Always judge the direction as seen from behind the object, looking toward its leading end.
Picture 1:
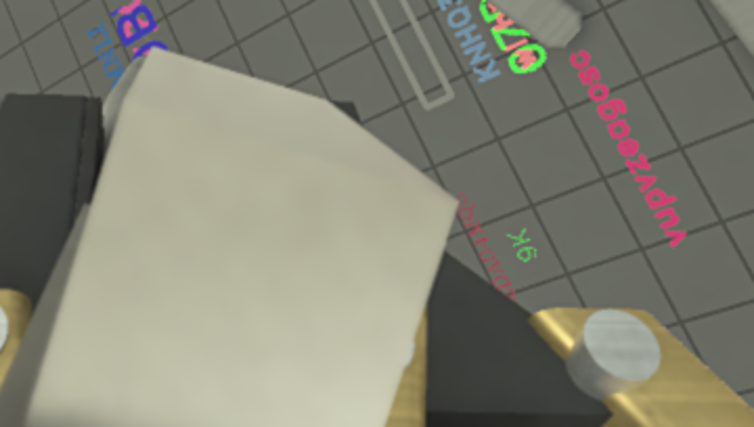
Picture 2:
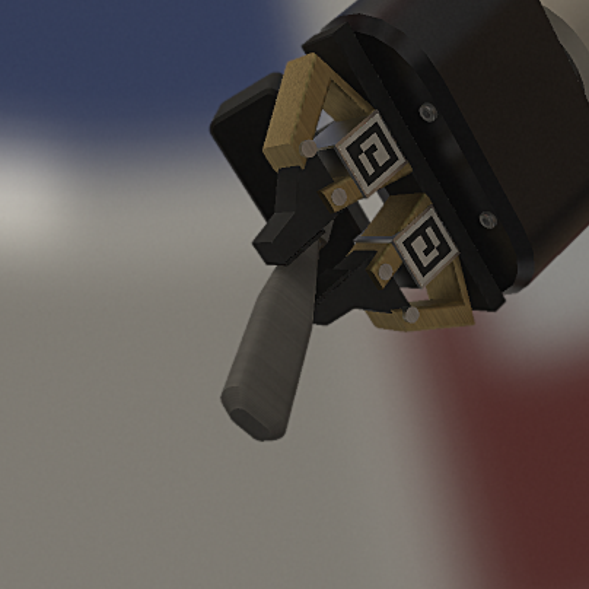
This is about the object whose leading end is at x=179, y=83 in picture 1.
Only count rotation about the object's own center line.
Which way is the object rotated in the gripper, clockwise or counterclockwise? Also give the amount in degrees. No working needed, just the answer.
clockwise, 16 deg

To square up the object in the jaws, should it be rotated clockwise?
no
